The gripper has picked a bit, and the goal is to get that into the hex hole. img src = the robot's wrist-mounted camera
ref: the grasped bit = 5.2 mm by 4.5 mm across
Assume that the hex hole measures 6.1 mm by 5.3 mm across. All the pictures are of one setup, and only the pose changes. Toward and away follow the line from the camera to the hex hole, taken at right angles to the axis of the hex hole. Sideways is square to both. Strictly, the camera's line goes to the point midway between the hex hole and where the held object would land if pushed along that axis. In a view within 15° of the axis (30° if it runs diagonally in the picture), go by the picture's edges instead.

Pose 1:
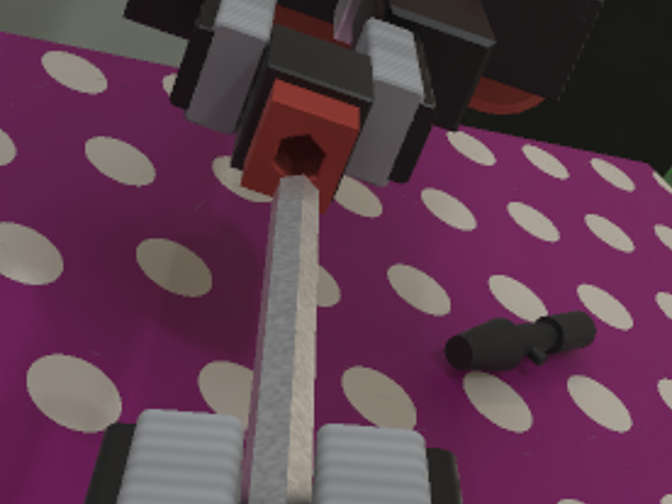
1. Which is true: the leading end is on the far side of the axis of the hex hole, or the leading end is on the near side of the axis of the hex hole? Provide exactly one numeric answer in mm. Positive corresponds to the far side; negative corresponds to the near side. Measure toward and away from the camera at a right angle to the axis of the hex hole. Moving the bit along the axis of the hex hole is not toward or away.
+0.3

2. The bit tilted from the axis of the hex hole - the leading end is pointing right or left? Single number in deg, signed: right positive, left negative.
0

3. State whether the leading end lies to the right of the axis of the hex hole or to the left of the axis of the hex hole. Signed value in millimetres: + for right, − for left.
-0.1

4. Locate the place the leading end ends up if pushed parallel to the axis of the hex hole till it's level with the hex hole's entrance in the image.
(298, 161)

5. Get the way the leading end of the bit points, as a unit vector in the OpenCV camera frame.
[0.06, -0.34, 0.94]

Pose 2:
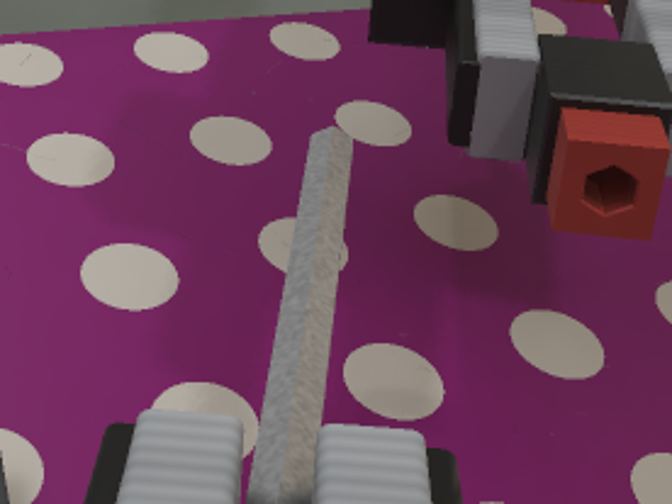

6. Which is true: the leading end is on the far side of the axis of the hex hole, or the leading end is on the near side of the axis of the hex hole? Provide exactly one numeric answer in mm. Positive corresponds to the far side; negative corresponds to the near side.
-7.9

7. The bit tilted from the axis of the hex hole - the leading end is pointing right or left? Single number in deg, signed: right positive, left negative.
0

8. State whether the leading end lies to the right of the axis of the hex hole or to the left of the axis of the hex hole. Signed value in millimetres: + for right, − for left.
-29.1

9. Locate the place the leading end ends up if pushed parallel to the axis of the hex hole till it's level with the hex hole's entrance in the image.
(332, 139)

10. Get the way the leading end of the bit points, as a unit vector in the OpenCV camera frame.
[0.12, -0.45, 0.89]

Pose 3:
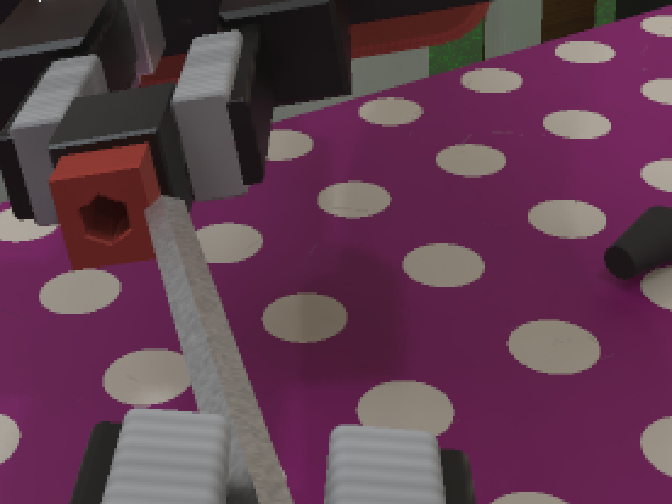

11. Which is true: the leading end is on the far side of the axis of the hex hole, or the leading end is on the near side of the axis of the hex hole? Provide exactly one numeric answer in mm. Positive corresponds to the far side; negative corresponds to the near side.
-5.4

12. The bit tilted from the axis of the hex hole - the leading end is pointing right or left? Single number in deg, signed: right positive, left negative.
-13

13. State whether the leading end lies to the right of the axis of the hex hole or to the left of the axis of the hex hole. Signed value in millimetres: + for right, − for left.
+6.3

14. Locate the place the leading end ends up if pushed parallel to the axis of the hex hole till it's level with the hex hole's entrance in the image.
(171, 197)

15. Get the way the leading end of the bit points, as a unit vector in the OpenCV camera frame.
[-0.19, -0.29, 0.94]

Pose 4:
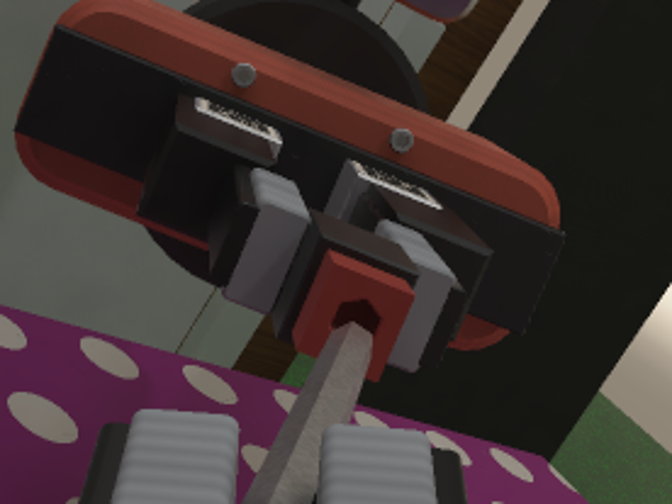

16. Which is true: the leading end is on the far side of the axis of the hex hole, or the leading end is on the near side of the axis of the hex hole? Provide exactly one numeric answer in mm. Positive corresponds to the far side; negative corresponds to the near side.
-1.1

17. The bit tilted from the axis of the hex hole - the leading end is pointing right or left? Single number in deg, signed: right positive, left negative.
+9

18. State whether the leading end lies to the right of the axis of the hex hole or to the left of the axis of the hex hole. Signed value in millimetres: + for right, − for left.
-1.4

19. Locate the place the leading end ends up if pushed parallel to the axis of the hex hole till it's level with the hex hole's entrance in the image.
(342, 319)

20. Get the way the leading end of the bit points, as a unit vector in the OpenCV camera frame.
[0.17, -0.01, 0.99]

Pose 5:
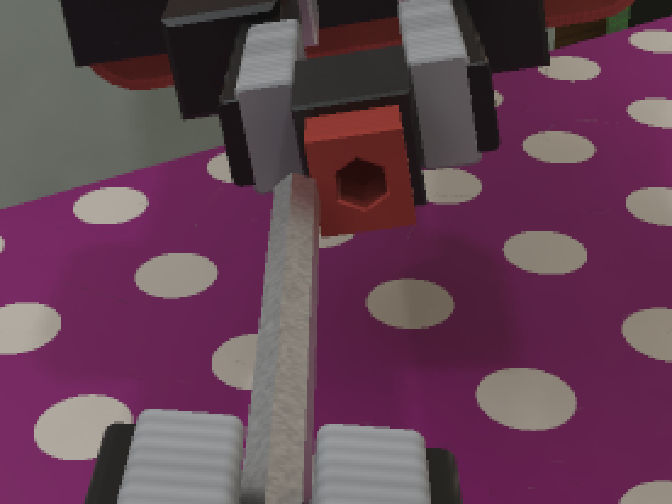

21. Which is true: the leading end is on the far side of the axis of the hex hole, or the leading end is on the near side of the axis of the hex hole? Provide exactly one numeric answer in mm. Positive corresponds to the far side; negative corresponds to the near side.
+1.0

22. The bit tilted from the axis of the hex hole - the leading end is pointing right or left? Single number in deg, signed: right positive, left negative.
0

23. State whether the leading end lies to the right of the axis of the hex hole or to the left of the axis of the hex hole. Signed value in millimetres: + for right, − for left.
-6.9

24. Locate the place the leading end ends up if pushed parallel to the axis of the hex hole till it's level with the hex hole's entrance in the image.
(297, 191)

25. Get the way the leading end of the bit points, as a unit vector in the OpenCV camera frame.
[0.06, -0.34, 0.94]

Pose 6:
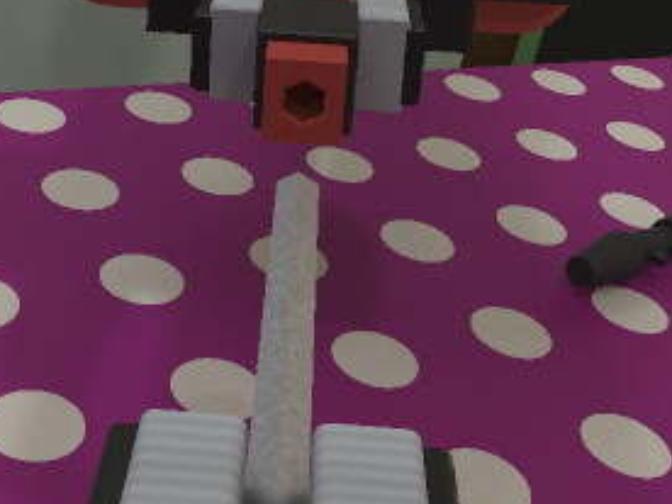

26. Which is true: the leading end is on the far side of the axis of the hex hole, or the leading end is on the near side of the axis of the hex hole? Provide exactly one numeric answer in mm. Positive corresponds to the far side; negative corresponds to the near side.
0.0

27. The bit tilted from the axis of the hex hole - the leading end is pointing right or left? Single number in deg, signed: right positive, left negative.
0

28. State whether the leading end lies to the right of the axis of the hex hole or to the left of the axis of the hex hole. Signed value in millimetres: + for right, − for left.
0.0

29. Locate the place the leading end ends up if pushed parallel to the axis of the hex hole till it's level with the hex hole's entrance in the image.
(303, 102)

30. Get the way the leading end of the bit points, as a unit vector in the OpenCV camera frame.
[0.06, -0.34, 0.94]

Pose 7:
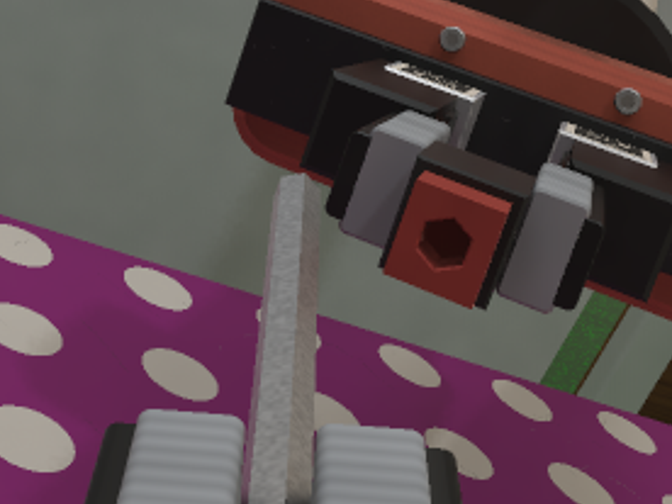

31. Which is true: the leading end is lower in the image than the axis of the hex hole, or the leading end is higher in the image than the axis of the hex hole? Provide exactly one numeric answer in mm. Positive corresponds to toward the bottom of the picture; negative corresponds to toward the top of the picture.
-6.1

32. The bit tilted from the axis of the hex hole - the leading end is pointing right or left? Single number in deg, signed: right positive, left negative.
-12

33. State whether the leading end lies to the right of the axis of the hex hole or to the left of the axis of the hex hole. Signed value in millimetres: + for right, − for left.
-15.3

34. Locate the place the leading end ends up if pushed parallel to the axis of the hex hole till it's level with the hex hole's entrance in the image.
(310, 184)

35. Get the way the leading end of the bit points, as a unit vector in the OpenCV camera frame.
[0.06, -0.34, 0.94]

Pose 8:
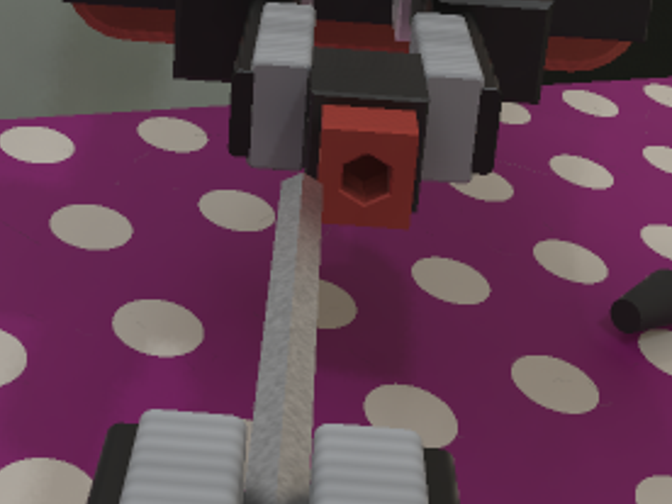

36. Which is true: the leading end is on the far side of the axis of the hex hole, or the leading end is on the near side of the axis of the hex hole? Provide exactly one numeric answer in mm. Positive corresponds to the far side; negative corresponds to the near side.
+0.5

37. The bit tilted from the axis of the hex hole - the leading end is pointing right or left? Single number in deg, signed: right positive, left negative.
0

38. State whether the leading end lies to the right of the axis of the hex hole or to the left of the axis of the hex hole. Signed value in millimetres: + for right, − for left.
-7.1

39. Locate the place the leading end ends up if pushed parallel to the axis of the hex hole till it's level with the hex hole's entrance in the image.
(302, 182)

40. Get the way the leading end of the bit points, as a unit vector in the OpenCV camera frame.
[0.07, -0.34, 0.94]
